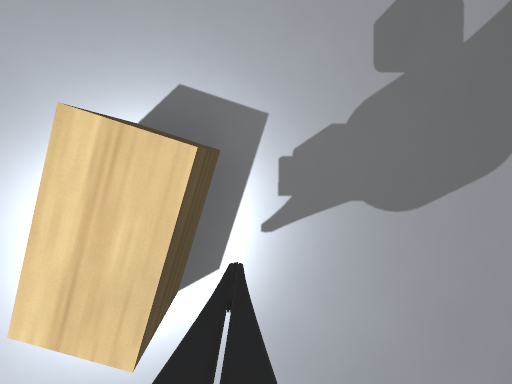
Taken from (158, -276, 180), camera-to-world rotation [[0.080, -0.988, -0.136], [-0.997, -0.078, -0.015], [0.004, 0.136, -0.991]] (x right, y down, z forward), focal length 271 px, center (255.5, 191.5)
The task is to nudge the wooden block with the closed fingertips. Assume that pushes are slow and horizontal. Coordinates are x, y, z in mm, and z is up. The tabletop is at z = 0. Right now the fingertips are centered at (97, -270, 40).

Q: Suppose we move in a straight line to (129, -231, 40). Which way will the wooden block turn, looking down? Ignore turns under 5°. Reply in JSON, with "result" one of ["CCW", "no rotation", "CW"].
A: {"result": "CCW"}

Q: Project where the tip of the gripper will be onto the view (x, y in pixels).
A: (164, 203)

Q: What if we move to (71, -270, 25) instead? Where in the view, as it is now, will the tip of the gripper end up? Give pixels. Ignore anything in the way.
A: (234, 297)

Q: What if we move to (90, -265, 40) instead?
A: (224, 278)
